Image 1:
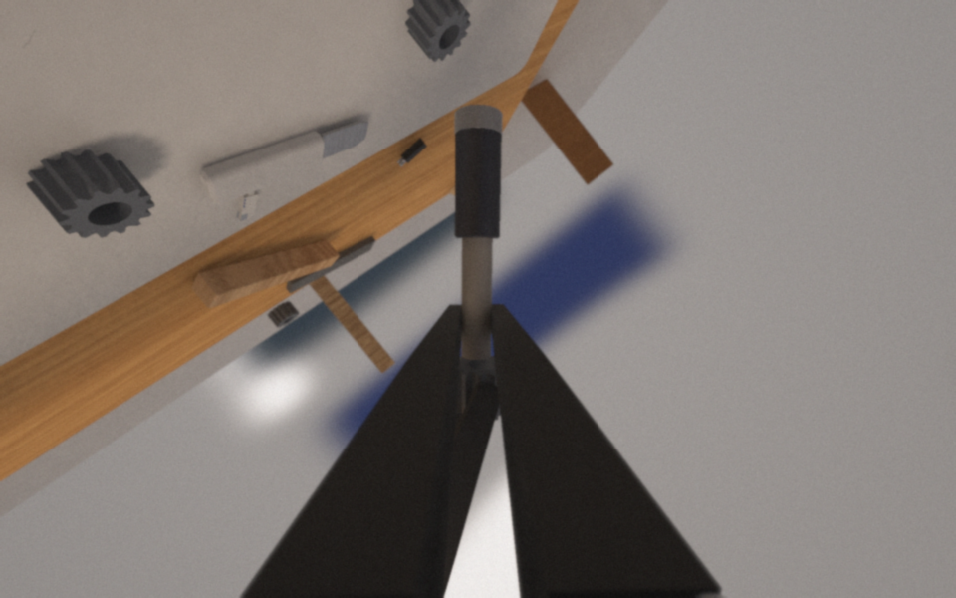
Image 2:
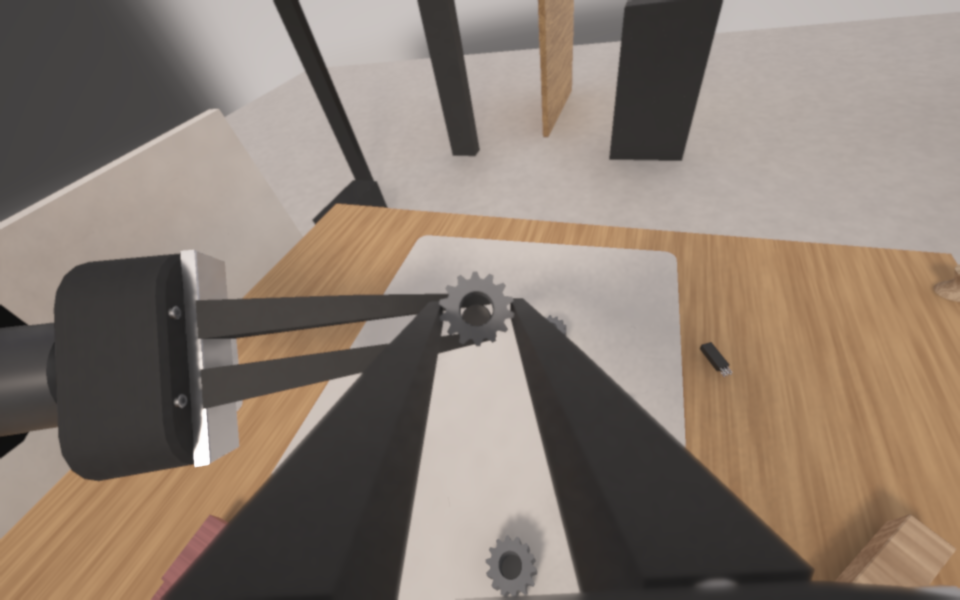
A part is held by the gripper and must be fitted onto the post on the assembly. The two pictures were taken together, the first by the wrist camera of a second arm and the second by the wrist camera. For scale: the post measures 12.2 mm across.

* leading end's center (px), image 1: (484, 363)
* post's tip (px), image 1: (476, 355)
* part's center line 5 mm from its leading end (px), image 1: (483, 375)
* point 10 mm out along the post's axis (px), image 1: (475, 378)
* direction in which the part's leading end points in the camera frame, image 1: [0.01, -0.99, -0.14]
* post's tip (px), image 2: (476, 318)
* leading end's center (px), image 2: (476, 310)
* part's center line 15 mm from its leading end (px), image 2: (476, 308)
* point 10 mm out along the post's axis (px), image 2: (476, 317)
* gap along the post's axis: 3.7 mm
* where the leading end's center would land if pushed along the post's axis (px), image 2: (476, 310)
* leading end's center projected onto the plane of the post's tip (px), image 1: (484, 354)
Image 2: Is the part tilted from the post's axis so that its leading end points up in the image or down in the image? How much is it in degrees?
0°
